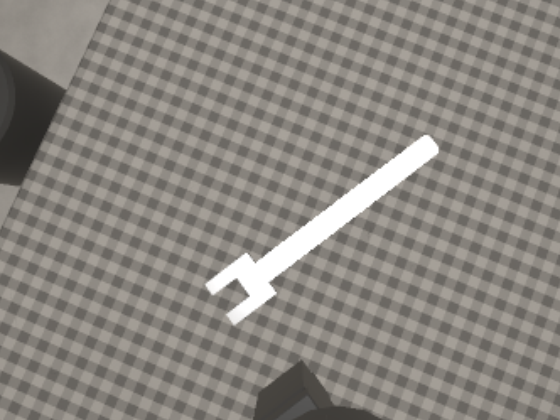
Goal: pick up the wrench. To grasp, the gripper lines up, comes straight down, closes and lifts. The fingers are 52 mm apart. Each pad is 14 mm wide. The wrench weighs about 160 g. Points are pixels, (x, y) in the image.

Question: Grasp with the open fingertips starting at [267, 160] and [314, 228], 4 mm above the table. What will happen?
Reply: A finger hits the wrench on the way in.
